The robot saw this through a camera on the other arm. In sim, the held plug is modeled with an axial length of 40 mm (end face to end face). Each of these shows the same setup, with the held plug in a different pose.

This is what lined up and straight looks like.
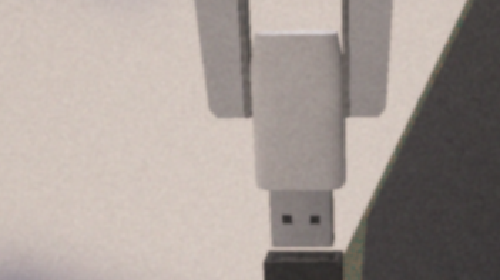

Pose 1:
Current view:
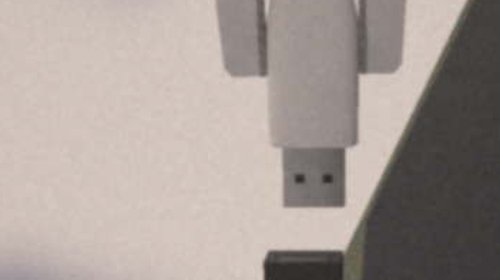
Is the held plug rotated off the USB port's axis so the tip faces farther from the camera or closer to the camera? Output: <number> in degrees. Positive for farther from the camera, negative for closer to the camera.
-3
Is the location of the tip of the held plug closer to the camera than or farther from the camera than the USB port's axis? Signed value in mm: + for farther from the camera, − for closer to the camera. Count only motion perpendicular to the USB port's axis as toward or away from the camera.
2.1
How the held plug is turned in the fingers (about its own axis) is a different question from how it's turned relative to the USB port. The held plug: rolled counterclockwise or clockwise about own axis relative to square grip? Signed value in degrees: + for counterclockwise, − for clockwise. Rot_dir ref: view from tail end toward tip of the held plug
0
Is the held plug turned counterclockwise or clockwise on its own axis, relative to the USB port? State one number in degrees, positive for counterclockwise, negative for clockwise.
5
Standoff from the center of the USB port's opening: 9.8 mm

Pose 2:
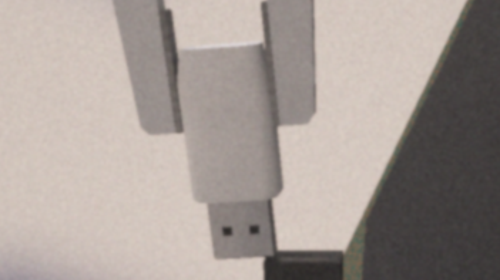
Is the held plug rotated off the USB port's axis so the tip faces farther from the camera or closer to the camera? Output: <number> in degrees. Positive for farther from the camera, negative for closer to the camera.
-1
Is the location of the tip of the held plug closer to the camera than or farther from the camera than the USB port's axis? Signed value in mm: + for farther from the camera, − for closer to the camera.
1.0
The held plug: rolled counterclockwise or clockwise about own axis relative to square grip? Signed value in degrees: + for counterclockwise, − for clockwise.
0
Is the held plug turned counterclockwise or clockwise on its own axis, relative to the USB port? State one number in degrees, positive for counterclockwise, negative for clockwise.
0
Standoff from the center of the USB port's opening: 0.5 mm

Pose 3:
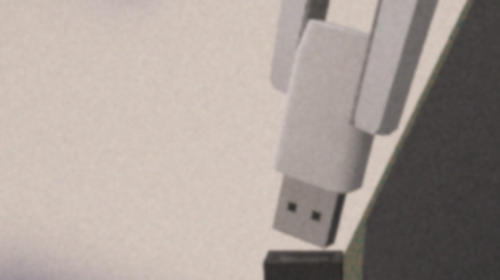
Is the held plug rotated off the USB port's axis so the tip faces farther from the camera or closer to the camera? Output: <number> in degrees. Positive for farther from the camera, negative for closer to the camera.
2
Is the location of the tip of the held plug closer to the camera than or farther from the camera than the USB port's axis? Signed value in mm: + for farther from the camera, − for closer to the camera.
0.1
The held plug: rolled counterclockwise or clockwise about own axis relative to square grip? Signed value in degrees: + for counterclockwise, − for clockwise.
25
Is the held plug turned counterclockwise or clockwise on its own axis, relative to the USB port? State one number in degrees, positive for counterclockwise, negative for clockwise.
-21
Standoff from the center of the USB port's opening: 4.0 mm

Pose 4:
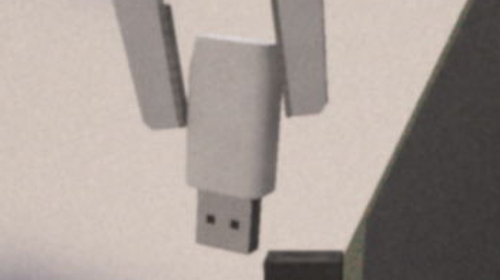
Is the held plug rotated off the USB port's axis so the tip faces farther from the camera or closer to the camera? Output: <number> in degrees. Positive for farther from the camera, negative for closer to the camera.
1
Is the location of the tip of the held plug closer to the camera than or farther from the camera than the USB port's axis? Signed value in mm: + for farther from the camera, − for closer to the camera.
3.1
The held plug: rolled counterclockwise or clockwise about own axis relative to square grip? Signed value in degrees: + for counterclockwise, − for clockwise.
-18
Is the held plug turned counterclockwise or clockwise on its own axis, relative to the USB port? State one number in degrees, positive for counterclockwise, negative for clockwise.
-18
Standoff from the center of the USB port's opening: 1.7 mm

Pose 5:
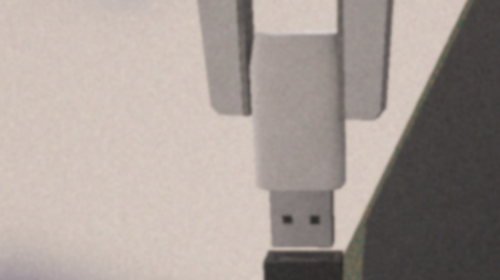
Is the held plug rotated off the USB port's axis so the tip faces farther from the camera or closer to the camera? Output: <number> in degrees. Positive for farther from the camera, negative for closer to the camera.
0
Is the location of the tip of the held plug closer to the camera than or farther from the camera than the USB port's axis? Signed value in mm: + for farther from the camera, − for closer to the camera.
-0.1
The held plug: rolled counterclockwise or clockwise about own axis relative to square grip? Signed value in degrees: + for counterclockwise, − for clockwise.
13
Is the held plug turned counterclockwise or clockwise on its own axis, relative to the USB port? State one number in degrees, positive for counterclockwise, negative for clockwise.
-1
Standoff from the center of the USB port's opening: 2.6 mm

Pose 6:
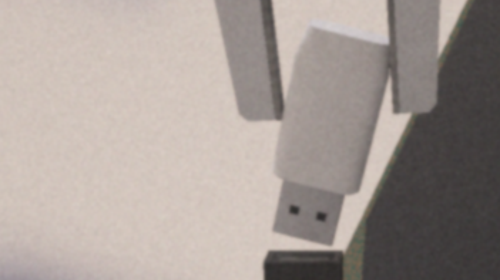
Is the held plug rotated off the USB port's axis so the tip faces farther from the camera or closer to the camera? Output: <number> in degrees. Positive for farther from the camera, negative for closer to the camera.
8
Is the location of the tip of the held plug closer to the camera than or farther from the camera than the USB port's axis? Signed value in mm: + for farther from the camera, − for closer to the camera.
0.0
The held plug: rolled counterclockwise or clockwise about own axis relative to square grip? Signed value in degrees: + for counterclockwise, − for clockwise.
-1
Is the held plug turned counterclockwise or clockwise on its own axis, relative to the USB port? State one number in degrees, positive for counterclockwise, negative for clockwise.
-1
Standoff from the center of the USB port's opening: 4.4 mm

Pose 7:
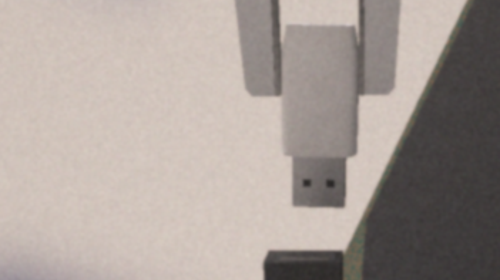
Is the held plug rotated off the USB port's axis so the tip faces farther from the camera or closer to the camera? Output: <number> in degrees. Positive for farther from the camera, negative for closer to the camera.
-2
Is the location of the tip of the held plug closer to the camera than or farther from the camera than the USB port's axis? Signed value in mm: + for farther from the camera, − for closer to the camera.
29.6
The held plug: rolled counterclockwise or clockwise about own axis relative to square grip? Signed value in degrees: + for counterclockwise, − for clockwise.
0
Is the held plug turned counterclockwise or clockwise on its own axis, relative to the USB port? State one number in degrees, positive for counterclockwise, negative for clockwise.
1
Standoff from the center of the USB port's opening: 2.1 mm
